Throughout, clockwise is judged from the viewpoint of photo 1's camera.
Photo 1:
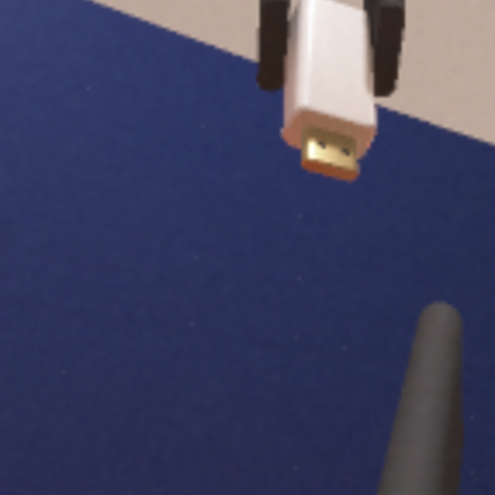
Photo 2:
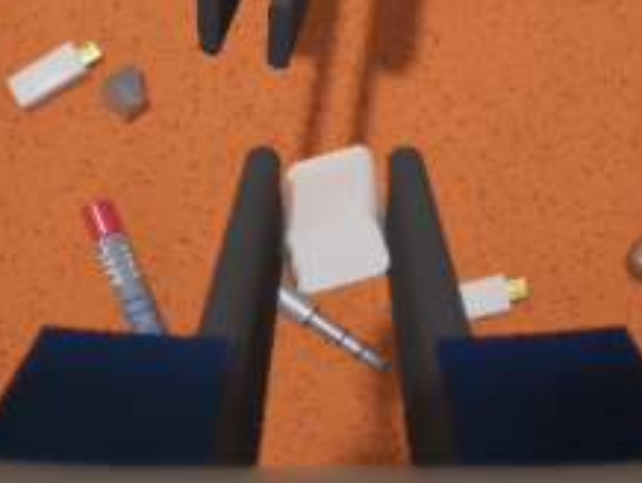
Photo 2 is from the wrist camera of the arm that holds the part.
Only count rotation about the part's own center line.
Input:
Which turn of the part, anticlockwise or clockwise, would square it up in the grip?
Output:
Anticlockwise
